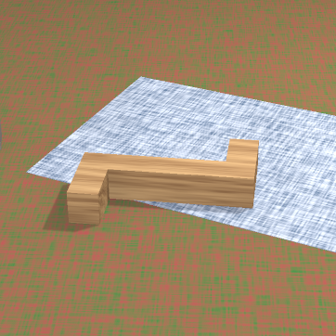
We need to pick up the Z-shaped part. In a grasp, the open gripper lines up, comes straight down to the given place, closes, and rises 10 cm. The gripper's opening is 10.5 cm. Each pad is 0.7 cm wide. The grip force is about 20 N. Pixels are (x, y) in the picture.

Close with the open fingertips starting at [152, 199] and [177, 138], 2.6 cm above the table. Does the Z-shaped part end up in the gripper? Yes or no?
Yes
